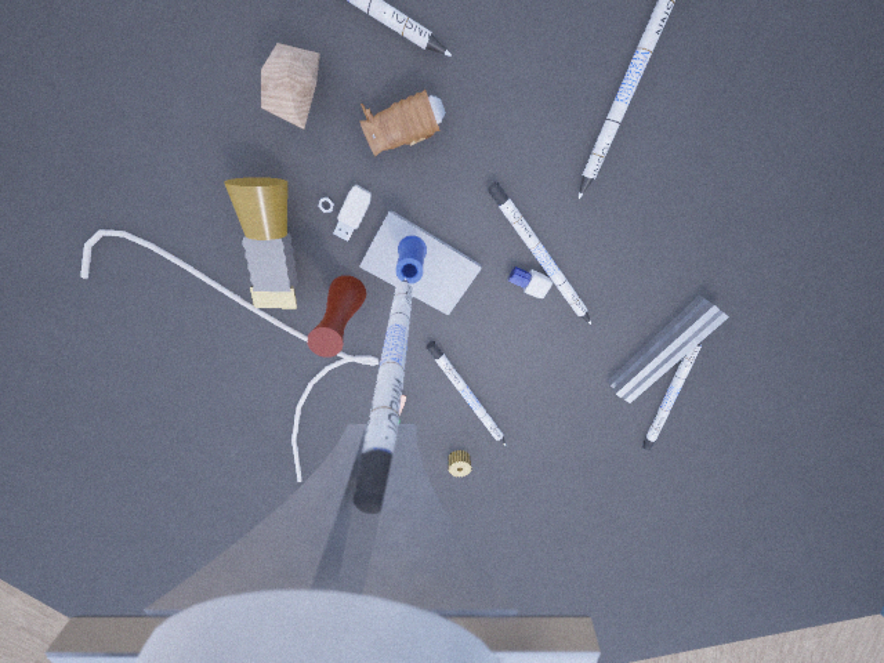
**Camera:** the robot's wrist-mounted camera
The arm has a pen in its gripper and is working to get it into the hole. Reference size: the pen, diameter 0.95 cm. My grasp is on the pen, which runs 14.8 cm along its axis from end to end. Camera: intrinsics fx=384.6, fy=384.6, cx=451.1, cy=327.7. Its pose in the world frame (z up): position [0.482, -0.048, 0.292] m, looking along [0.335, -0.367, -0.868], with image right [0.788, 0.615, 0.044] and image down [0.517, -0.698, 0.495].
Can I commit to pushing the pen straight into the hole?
Not yet. Shift the pen 2 mm right and 6 mm to the far side. Then push it straight in.
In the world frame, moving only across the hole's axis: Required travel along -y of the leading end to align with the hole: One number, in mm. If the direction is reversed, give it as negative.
+5
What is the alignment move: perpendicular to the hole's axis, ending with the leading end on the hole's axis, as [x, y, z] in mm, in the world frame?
[4.1, -4.5, 0.0]
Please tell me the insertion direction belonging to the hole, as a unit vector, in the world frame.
[0.00, 0.00, -1.00]
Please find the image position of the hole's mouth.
(409, 271)
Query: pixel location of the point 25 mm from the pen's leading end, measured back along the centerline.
(402, 297)
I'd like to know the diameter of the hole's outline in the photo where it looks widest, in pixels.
15 px
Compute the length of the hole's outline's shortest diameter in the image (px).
14 px
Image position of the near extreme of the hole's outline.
(410, 264)
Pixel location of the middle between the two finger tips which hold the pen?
(383, 430)
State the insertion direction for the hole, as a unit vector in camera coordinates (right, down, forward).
[-0.04, -0.49, 0.87]
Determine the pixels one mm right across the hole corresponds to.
1.5
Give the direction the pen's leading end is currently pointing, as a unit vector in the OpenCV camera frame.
[-0.04, -0.49, 0.87]
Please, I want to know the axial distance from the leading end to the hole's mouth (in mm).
28 mm
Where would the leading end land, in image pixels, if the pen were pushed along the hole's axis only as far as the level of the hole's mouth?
(408, 262)
